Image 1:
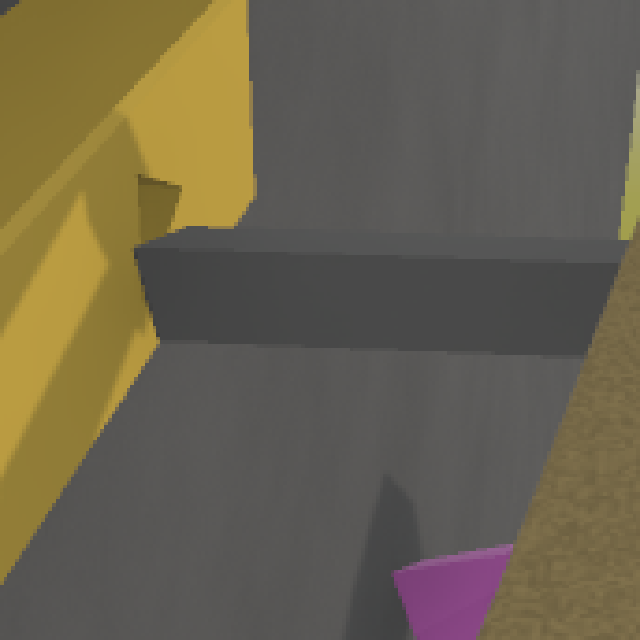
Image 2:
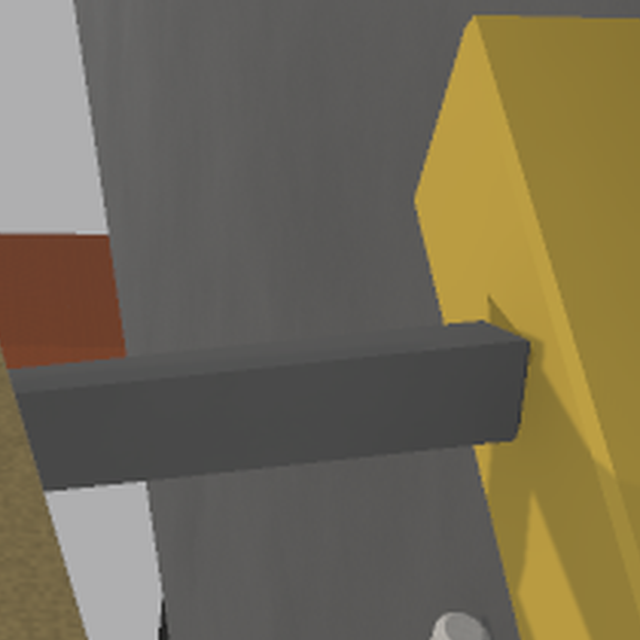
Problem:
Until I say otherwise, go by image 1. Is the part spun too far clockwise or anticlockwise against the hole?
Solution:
anticlockwise
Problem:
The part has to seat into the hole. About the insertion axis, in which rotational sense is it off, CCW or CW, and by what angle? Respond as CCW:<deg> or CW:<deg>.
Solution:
CCW:13
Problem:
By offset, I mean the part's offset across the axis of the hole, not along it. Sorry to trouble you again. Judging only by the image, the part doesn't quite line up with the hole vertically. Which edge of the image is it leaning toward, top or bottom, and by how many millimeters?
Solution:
Bottom, 3.8 mm
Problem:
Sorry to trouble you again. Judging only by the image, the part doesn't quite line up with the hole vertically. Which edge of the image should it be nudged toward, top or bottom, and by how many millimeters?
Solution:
Top, 3.8 mm
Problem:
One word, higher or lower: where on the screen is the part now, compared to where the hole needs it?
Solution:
lower
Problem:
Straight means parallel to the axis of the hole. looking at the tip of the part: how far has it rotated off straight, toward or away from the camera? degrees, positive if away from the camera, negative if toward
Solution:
+7°
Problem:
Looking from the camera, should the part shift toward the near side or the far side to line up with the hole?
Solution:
Far side
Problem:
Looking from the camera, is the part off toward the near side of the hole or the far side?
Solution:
Near side
